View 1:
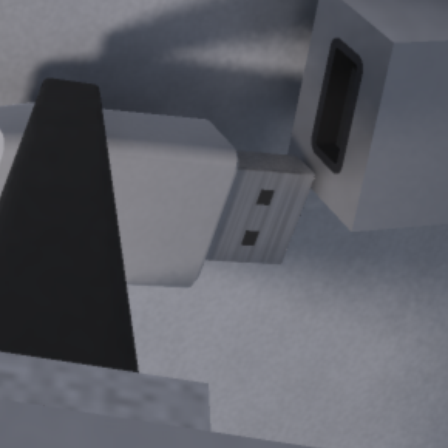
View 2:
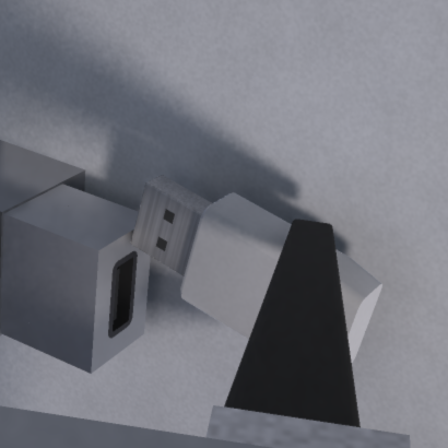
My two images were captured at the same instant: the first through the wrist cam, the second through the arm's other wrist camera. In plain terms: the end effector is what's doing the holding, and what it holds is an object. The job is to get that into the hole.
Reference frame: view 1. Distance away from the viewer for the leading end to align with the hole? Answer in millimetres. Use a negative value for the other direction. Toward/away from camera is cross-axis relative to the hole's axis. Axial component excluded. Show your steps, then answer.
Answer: View 1: leading end at (289, 210), hole at (336, 105)
View 2: leading end at (145, 208), hole at (122, 294)
Let g be the gap along the axis, d the offset away from view 1's camera, and s the offset downward in view 1
s ≈ 11.2 mm
In view 1 it looks 6.2 mm out along the axis: 0.86 g + 0.51 d - 0.02 s = 6.2
In view 2 it looks -13.9 mm across the axis (down is positive): -0.92 d - 0.39 s = -13.9
Solving: g = 1.3 mm, d = 10.4 mm
So: -10.4
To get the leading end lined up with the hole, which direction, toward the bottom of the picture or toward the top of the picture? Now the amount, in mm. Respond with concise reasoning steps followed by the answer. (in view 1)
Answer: Leading end at (289, 210), hole at (336, 105)
Gap along the axis ≈ 1.2 mm
Pushed straight in, it lands at (299, 209)
Its miss has a component of 100.9 px toward the bottom of the picture
Scale that way ≈ 9.03 px/mm
Offset = 100.9 / 9.03 = 11.2 mm
So: 11.2 mm up
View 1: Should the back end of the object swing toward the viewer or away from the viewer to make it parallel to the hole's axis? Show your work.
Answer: If it were straight, the object would be seen about 61° from end-on
It's seen about 54° from end-on
Its back end leans 61 - 54 = 7° toward the viewer, so its leading end points away from the viewer
So: away
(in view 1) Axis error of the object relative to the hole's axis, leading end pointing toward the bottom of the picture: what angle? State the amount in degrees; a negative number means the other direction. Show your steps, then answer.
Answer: Leading end at (289, 210)
30 mm back along its center line: (57, 193)
If it were straight, that would be at (44, 230)
The difference has a component of 36.8 px toward the top of the picture
At about 9.42 px/mm, that's 36.8 / 9.42 = 3.9 mm
Its back end leans asin(3.9 / 30) = 7° that way, so its leading end points toward the bottom of the picture
So: +7
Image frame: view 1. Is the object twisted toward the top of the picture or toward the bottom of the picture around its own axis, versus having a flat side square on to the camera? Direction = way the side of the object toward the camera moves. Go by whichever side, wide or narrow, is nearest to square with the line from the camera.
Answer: down
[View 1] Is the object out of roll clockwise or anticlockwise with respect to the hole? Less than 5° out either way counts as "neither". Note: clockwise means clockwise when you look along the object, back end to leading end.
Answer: neither
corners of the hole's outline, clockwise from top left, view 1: (336, 46), (358, 65), (336, 165), (315, 144)
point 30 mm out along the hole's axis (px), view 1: (82, 120)
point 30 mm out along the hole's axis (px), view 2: (283, 359)
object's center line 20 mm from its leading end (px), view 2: (247, 268)
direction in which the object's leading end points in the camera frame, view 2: [-0.82, -0.43, 0.38]
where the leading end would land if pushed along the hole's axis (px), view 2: (139, 206)
